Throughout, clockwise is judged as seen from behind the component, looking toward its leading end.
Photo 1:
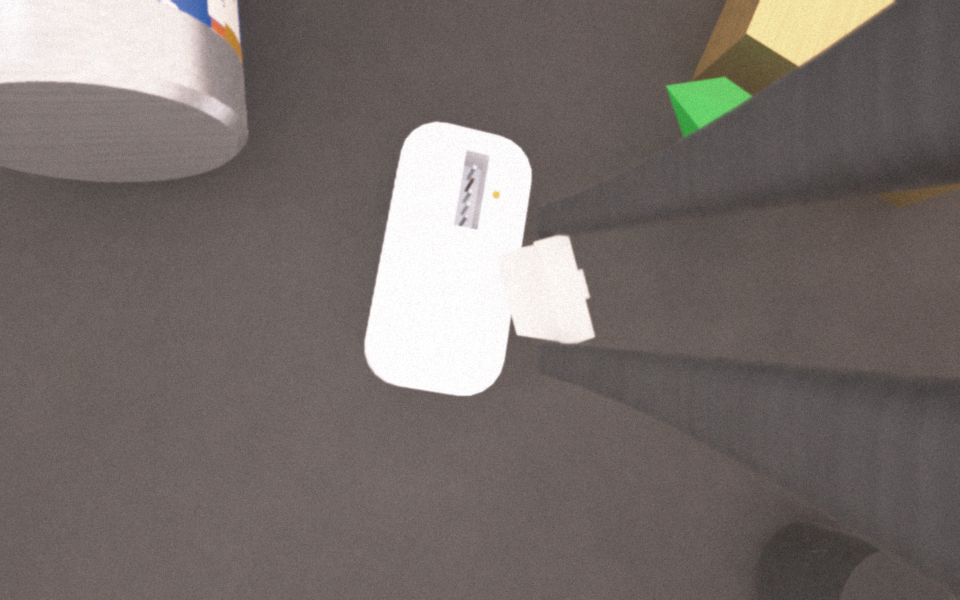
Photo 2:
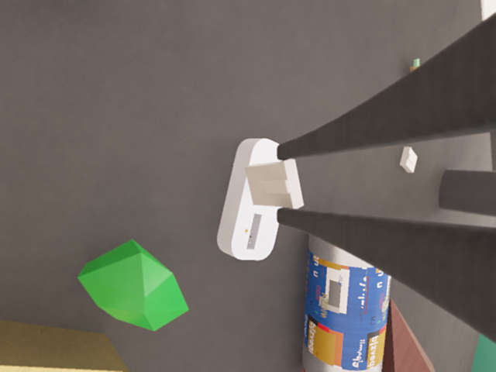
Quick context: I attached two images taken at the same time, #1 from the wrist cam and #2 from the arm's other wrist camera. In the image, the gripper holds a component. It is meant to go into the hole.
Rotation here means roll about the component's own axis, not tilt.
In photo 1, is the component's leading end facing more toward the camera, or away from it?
away

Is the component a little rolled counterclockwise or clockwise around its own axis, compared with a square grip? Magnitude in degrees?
counterclockwise, 16°
